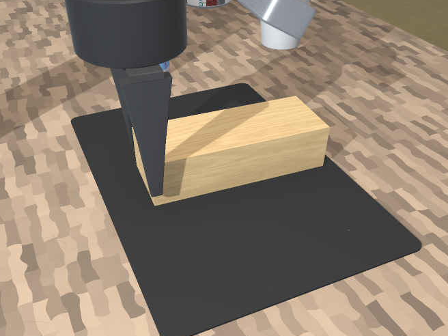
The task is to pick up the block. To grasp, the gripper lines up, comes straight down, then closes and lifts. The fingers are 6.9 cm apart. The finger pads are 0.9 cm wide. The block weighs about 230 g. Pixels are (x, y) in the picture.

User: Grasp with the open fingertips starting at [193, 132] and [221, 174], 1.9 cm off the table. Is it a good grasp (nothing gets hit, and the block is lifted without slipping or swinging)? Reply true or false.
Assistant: true
